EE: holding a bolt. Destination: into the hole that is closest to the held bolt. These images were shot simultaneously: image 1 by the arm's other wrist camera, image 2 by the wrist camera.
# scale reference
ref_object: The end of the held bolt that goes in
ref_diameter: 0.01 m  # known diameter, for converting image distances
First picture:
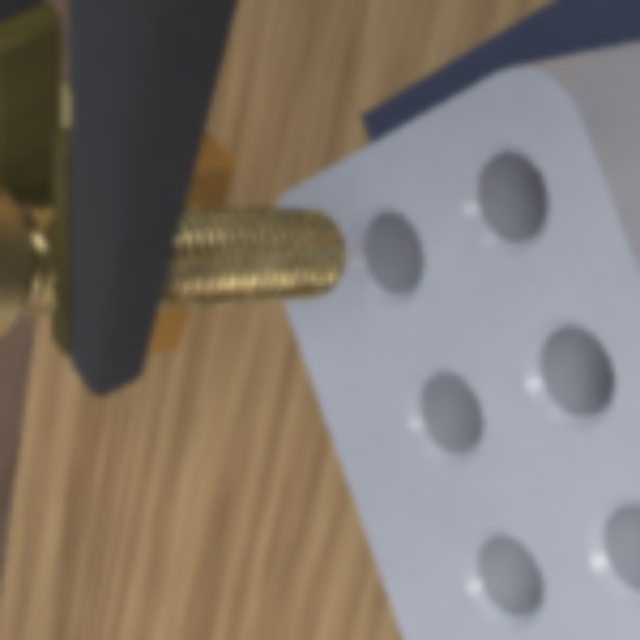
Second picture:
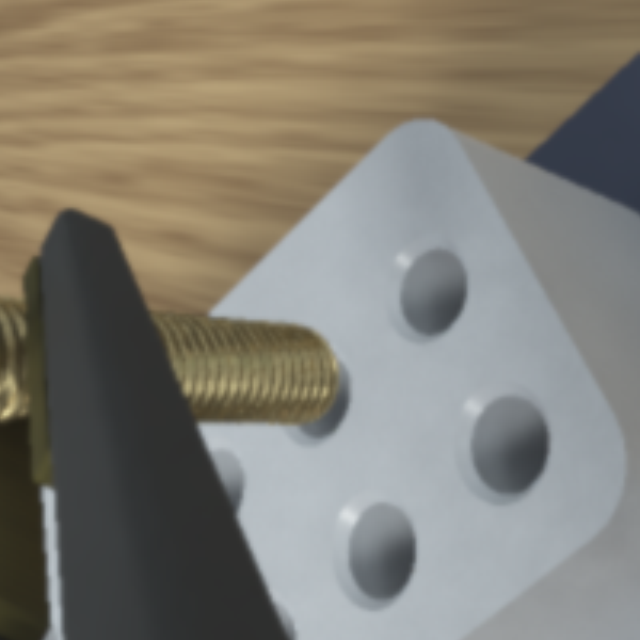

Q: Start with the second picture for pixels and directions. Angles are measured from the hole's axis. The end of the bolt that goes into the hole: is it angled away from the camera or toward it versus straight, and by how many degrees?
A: Away from the camera, 17°
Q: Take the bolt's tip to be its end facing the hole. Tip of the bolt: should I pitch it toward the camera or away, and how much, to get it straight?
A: Toward, 17°
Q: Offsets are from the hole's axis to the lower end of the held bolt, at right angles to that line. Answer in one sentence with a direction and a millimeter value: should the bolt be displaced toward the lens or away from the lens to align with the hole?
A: It should be displaced 0.7 mm toward the lens.
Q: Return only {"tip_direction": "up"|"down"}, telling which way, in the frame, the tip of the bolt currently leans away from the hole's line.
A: {"tip_direction": "up"}
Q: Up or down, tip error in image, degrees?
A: Up 8°
